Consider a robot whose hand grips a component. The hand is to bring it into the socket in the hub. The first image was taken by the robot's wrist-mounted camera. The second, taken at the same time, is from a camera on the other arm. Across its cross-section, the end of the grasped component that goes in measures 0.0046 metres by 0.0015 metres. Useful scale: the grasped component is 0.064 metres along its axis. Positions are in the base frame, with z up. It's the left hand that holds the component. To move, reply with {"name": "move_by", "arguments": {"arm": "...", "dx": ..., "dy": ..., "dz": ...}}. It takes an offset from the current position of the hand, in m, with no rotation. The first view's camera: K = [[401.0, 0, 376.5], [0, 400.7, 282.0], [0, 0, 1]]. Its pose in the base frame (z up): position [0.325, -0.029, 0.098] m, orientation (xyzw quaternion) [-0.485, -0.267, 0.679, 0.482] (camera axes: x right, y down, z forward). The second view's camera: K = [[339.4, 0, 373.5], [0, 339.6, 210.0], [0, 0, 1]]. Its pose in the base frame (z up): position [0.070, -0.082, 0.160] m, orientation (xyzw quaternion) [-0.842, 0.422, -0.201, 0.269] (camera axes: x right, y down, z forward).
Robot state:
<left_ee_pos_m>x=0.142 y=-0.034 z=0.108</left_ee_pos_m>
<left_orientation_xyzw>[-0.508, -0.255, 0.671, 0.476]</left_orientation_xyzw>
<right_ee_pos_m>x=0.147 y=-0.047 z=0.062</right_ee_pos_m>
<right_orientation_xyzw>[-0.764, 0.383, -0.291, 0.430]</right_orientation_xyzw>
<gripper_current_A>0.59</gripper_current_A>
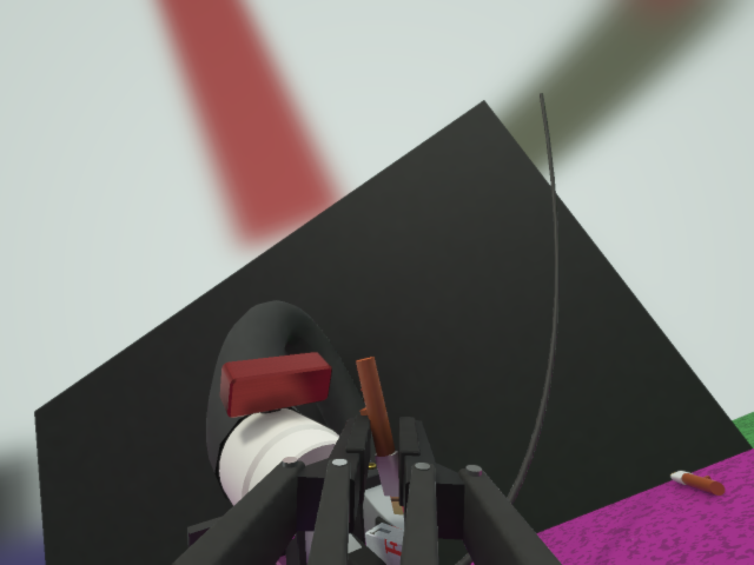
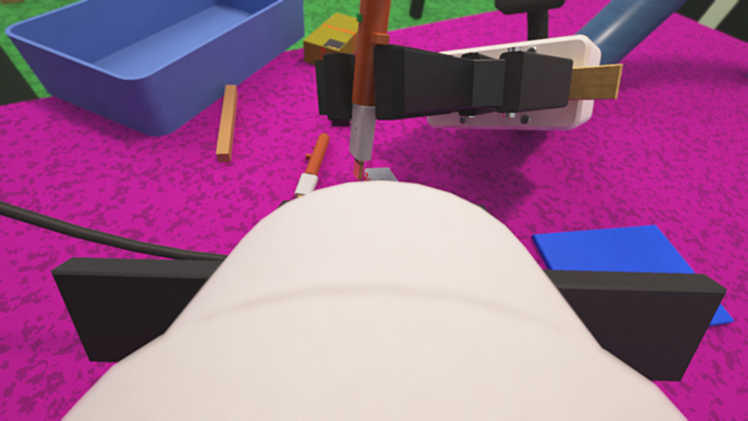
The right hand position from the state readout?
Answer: x=0.147 y=-0.047 z=0.062
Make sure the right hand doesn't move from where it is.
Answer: {"name": "move_by", "arguments": {"arm": "right", "dx": 0.000, "dy": 0.000, "dz": 0.000}}
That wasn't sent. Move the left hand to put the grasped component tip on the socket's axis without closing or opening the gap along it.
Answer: {"name": "move_by", "arguments": {"arm": "left", "dx": 0.007, "dy": -0.007, "dz": 0.000}}
